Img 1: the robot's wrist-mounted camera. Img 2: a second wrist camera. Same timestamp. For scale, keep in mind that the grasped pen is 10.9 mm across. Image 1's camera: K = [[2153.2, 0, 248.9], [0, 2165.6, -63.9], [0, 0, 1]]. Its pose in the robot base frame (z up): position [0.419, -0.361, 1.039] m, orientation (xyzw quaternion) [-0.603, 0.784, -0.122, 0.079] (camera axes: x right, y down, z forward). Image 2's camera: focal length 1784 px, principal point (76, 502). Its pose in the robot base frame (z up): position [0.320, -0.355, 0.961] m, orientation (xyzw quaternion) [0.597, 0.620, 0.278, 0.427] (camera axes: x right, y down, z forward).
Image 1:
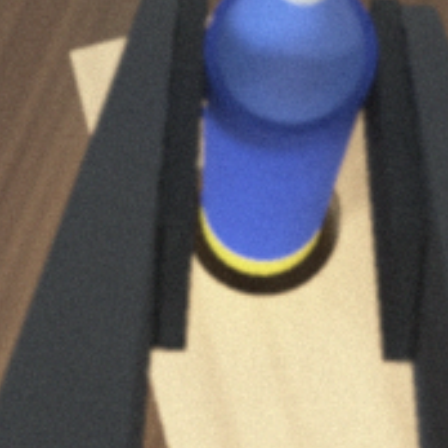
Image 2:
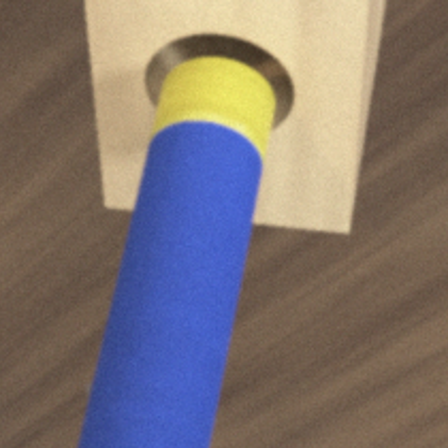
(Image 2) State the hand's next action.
It's lined up and straight, so guide it straight in.
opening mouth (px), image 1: (262, 216)
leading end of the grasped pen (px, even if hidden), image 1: (261, 215)
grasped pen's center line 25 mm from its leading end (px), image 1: (270, 165)
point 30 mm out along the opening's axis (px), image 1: (274, 155)
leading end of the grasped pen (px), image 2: (219, 91)
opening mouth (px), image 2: (219, 88)
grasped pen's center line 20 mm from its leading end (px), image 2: (184, 255)
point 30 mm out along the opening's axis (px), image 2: (164, 342)
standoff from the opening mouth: 0.02 cm
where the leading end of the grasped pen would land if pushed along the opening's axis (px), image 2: (220, 89)
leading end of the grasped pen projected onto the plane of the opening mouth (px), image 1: (261, 215)
